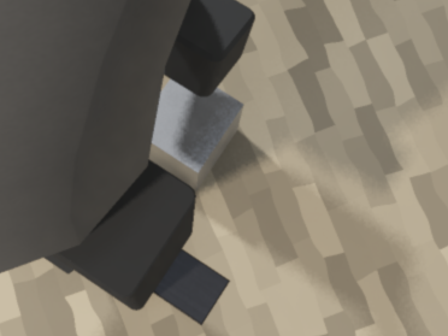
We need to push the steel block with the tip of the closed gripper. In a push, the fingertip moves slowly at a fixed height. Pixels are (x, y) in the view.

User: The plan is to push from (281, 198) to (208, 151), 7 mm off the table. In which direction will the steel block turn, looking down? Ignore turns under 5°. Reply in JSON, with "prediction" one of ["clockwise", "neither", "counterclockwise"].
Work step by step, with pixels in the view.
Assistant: In the view, it goes mostly left.
The center of mass is at (188, 130). Projected to the push's height, it's at (188, 137).
The push's line passes through the center of mass.
Pushing left, through the center of mass, slides it with almost no turn.
Answer: {"prediction": "neither"}
